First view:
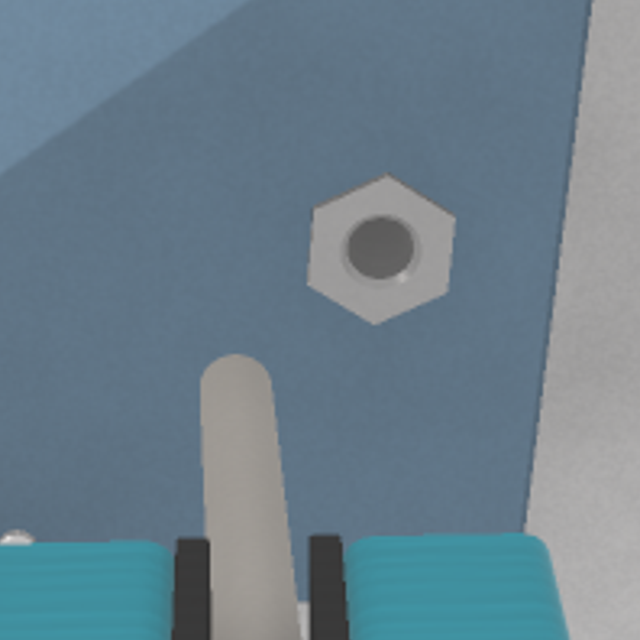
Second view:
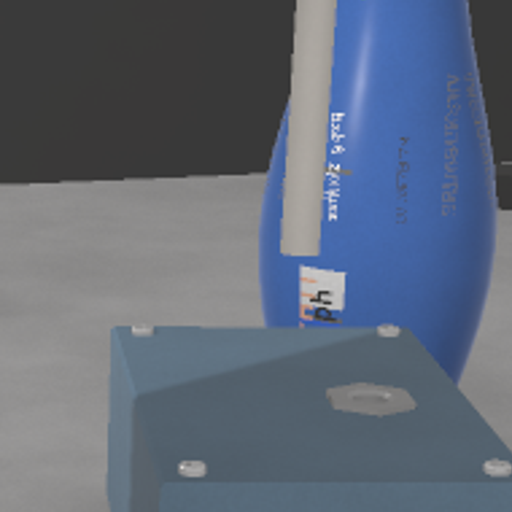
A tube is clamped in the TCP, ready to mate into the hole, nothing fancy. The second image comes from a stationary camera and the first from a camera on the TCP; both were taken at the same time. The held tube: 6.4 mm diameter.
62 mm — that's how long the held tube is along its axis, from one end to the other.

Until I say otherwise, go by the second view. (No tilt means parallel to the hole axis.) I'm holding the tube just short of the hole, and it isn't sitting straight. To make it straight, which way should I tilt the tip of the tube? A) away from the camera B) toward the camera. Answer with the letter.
A

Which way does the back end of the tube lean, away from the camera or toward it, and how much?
Away from the camera, 5 degrees.

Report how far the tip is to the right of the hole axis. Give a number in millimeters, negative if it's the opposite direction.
-13.4

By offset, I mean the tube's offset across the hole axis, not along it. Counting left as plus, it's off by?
13.4 mm

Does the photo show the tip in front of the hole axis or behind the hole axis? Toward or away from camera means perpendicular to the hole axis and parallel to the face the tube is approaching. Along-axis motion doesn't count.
in front

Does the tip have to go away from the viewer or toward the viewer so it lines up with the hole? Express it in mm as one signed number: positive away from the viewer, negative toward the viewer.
+5.3

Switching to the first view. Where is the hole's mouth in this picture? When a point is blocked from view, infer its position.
(381, 251)

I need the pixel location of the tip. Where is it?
(235, 388)

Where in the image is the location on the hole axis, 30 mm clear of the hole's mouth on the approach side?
(402, 397)

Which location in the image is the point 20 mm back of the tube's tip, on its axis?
(243, 486)

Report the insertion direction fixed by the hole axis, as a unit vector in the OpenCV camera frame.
[-0.02, -0.39, 0.92]

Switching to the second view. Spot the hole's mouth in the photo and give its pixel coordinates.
(370, 396)

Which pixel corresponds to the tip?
(299, 253)

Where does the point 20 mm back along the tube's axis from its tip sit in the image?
(307, 130)

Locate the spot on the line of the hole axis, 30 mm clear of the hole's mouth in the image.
(383, 222)

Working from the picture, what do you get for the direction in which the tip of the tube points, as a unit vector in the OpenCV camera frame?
[-0.04, 0.97, 0.26]

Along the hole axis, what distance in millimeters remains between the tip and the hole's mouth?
25.3 mm

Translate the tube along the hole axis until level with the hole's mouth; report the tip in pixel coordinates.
(290, 400)

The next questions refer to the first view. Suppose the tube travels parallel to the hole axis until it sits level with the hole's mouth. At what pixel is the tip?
(235, 266)
